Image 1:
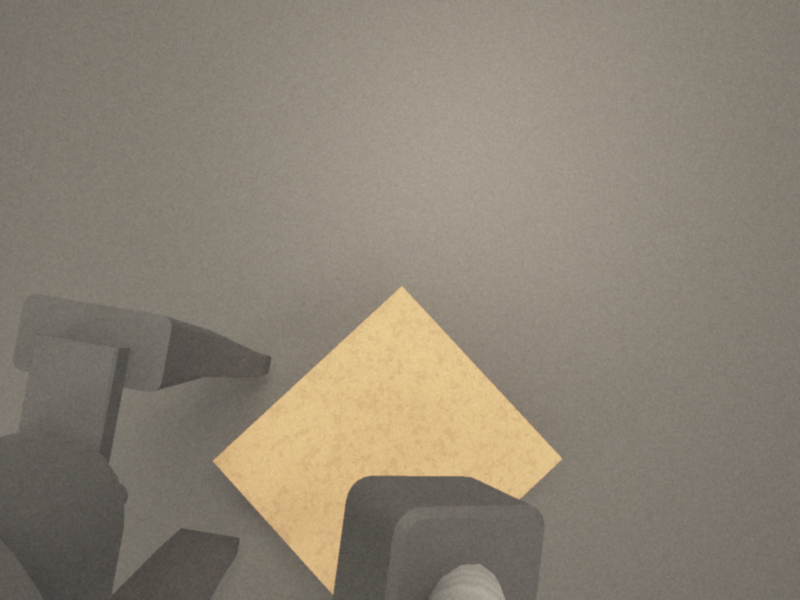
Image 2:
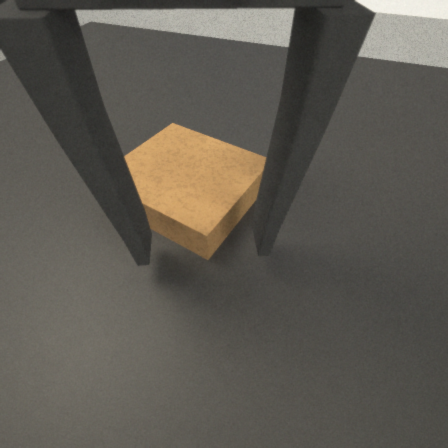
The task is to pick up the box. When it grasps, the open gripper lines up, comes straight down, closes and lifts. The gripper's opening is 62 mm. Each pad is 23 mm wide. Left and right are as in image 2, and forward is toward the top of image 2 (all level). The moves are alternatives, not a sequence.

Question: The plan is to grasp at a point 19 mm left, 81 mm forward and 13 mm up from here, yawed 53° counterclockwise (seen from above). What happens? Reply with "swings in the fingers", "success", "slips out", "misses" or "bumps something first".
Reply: misses

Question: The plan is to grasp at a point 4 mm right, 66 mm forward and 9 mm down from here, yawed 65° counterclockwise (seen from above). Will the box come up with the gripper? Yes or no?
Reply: No

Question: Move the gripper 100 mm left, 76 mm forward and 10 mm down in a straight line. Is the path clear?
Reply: No.
